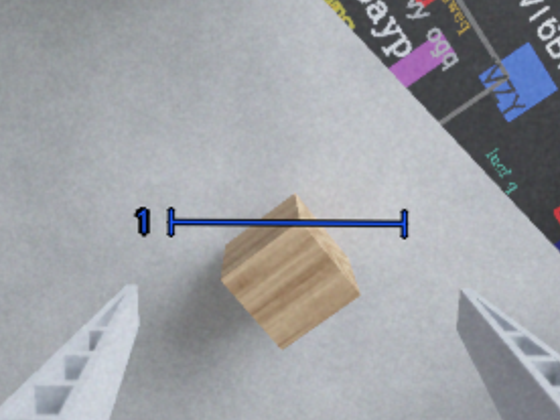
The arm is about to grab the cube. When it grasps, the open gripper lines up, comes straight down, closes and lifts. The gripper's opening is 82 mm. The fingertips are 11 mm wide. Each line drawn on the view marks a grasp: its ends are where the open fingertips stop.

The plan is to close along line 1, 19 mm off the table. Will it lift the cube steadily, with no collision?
No.
